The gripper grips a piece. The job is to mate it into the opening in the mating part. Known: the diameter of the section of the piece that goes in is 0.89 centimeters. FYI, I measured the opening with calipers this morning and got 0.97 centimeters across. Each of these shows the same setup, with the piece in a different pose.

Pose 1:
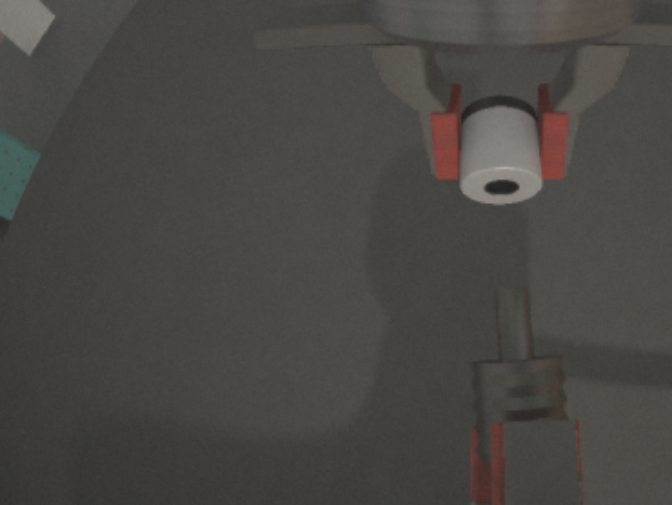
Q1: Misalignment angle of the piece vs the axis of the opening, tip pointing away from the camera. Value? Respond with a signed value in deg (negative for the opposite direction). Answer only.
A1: -7

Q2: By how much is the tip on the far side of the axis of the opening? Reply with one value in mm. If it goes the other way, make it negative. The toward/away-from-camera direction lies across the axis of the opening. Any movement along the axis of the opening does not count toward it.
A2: +1.1

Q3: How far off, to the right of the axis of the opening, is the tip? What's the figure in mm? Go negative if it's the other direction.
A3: +1.4
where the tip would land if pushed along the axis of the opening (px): [506, 189]
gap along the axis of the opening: 28.8 mm

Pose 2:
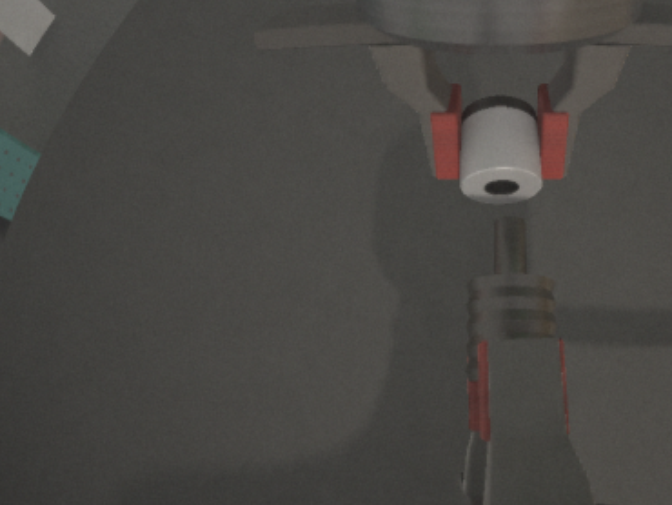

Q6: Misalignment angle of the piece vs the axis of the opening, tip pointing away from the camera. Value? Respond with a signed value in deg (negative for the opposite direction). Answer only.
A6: 0

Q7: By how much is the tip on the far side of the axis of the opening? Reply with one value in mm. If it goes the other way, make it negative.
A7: +4.7

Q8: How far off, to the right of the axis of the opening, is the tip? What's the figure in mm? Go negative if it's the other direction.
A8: +1.8
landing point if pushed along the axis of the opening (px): [508, 194]
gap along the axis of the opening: 8.5 mm

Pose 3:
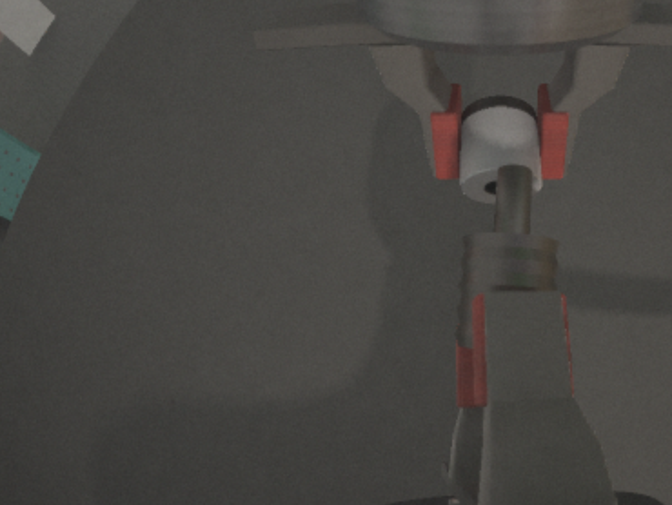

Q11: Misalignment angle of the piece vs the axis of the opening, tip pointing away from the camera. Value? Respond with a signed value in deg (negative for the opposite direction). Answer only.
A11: -9

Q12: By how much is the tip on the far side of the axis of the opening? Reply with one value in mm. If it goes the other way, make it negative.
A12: -13.2

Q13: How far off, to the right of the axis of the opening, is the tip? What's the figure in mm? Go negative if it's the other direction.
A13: +3.8
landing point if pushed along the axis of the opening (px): [514, 164]
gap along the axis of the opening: 1.6 mm

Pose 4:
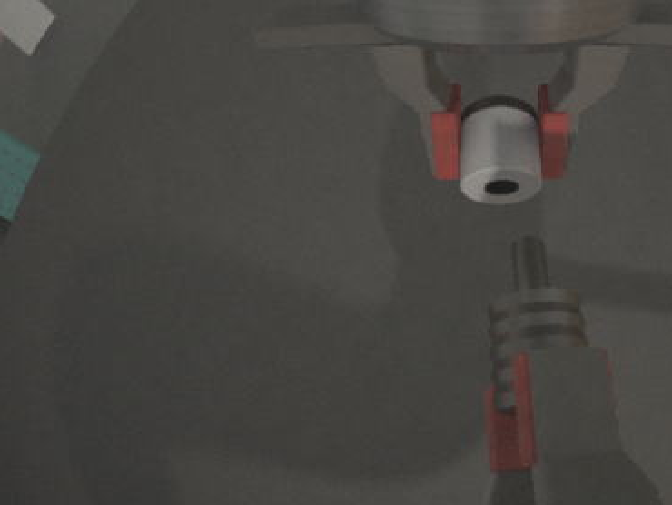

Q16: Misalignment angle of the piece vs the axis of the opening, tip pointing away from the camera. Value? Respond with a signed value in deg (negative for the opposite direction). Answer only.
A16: +11

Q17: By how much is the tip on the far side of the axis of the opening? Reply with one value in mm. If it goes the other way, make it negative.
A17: +1.4

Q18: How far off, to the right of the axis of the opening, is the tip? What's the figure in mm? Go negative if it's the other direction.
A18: +6.3
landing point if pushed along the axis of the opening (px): [524, 188]
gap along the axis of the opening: 16.6 mm
